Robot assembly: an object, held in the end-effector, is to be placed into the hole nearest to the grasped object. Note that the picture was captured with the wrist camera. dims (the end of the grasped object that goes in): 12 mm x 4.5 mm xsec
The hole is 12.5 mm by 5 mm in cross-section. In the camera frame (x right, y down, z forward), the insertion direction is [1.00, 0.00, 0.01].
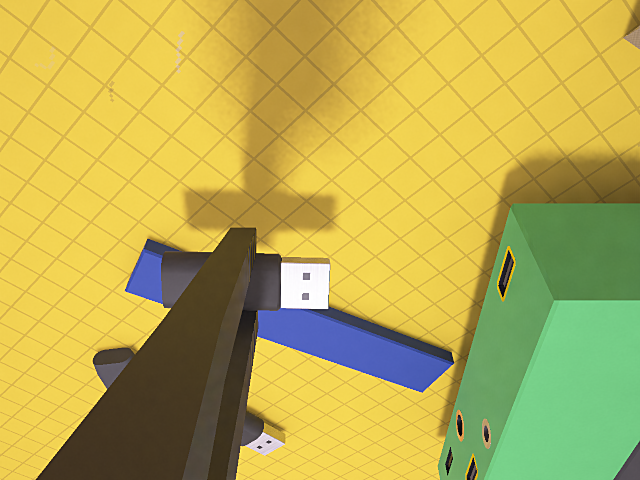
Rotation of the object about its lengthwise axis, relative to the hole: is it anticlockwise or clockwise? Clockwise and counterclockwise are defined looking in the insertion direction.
anticlockwise

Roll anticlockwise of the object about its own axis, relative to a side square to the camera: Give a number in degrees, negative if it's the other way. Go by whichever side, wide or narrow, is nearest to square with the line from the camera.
-21

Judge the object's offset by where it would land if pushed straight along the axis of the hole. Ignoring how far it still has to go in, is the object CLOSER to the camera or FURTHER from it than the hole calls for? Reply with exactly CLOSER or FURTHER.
CLOSER

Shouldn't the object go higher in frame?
Yes

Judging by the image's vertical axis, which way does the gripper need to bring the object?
Up

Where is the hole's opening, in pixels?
[505, 274]

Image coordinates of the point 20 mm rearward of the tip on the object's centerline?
[247, 281]

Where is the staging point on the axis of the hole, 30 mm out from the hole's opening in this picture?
[387, 274]

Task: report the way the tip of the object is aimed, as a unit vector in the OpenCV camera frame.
[1.00, 0.02, 0.03]

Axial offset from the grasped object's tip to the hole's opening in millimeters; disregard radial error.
45 mm
